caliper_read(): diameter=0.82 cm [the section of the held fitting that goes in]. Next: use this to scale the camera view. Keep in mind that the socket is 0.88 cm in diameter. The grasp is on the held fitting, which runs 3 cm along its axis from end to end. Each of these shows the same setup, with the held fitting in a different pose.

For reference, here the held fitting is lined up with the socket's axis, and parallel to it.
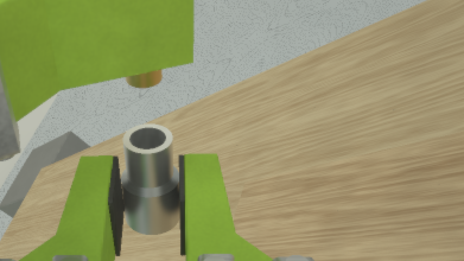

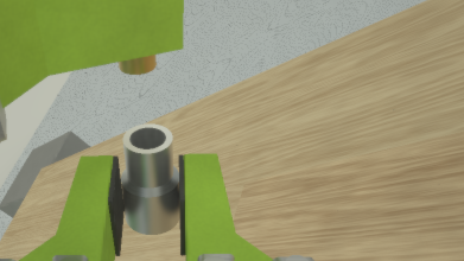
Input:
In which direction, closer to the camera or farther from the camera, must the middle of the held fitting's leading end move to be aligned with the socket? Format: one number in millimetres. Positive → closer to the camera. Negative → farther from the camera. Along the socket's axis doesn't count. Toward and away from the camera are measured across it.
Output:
-0.6
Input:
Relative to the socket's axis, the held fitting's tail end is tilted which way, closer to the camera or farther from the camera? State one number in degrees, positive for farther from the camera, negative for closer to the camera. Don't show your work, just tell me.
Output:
4.1

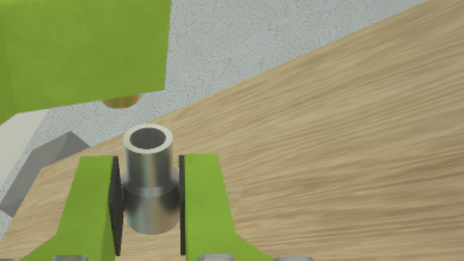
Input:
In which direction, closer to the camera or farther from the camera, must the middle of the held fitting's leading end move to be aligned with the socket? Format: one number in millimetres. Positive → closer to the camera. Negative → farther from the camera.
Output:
-9.4
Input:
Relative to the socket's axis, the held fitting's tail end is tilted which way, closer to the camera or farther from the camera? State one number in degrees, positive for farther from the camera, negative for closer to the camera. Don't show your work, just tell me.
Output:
0.0
